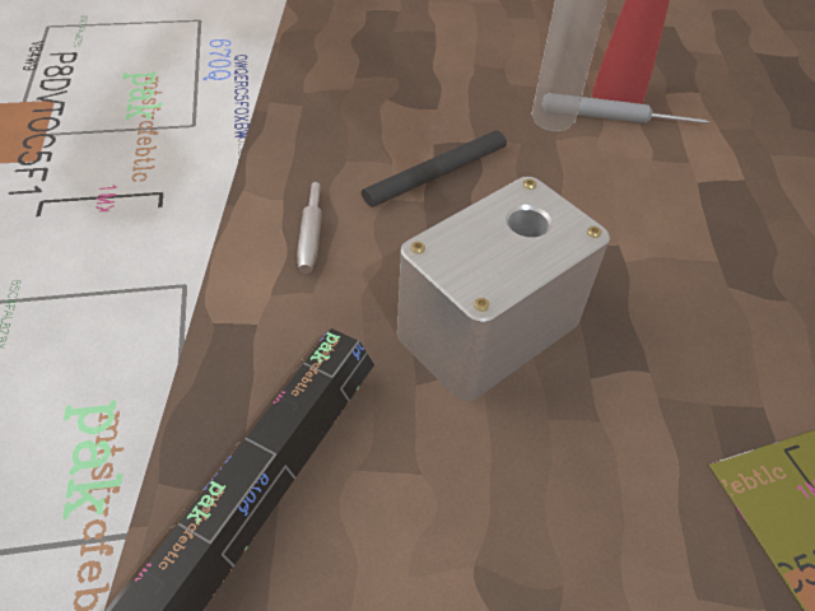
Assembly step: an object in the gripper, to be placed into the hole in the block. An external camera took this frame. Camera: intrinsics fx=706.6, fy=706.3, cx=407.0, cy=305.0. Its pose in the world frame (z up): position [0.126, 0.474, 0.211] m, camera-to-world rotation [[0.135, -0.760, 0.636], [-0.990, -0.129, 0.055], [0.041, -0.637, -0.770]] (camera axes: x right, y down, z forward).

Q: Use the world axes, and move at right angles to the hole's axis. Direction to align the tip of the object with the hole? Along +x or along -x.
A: +x
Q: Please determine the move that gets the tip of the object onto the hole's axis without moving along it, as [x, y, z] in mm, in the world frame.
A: [6.7, -0.9, 0.0]
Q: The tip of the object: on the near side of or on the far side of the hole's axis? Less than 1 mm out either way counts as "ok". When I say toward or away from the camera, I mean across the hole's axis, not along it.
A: near side
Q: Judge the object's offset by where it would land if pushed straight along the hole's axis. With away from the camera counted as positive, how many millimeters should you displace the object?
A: 6.8 mm
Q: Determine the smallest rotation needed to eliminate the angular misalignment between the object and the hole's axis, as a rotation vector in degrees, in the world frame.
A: [0, 0, 0]
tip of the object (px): [552, 119]
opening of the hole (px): [528, 221]
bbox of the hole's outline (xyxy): [508, 207, 549, 235]
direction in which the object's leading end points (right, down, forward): [-0.04, 0.64, 0.76]
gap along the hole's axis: 45.7 mm
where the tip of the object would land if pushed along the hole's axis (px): [525, 234]
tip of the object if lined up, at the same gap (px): [556, 106]
